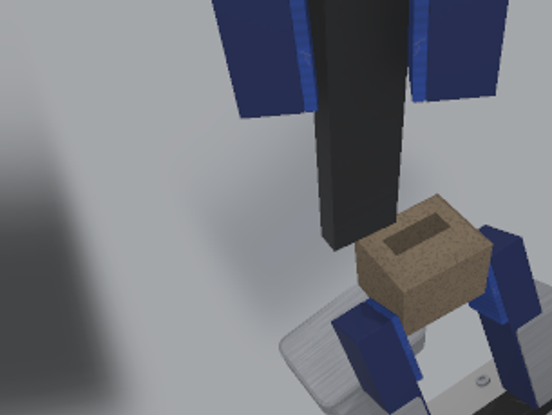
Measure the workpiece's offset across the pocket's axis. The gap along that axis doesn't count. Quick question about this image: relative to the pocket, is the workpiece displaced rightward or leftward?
It's displaced leftward.
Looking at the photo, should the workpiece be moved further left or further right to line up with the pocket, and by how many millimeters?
Further right, 13.5 mm
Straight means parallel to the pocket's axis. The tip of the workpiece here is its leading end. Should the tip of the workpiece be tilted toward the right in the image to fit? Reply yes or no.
yes
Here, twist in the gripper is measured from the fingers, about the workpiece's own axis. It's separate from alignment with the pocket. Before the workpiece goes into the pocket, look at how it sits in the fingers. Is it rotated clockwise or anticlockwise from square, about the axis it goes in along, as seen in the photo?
It's rotated anticlockwise from square.
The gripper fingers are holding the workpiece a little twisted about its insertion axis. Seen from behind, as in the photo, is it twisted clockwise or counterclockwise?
Counterclockwise
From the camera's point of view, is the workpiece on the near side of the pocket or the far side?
The near side.
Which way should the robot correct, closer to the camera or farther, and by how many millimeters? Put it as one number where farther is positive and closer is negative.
+16.2 mm
